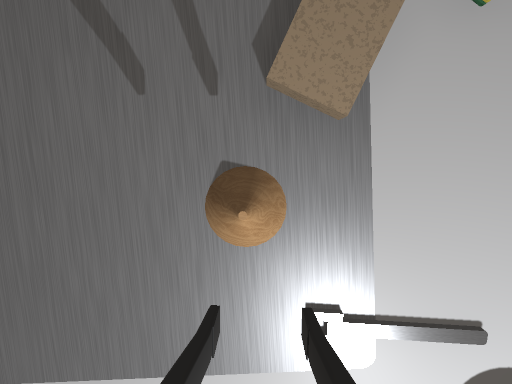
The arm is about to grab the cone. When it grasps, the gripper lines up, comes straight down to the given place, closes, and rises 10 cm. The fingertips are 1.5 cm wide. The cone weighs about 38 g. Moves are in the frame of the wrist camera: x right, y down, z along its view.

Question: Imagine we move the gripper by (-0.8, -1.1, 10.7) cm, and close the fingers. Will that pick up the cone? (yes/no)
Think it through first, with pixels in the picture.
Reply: Open fingertips: (224, 255) and (273, 256)
Their height above the table: 2.6 cm
Way in: clear.
Between the pads: nothing. They close 1.4 cm to the side of it.
Answer: no
